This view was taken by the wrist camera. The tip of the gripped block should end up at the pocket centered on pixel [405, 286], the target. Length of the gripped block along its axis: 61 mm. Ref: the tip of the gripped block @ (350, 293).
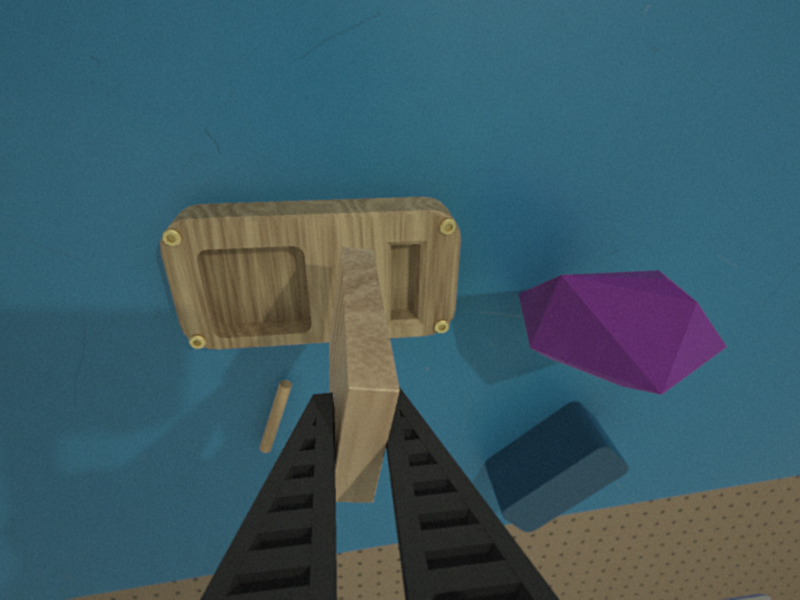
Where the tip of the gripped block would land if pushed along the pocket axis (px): (347, 255)
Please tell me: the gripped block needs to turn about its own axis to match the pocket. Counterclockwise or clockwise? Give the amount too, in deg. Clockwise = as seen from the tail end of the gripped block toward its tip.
Counterclockwise, 10.1 degrees
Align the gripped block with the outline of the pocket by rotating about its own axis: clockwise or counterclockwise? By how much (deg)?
Counterclockwise, 10.1 degrees
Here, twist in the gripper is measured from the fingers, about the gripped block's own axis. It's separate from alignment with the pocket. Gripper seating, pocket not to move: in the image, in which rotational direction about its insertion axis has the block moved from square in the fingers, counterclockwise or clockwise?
Clockwise
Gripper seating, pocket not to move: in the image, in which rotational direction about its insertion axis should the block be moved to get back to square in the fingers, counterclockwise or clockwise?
Counterclockwise
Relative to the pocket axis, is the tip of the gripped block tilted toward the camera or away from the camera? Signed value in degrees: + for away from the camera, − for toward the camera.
0.0
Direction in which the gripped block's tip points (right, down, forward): [-0.12, -0.49, 0.86]
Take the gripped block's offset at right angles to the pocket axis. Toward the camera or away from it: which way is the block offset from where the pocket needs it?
Toward
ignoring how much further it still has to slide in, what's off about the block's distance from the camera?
it's too close
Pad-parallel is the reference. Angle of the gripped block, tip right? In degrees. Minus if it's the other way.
0.0
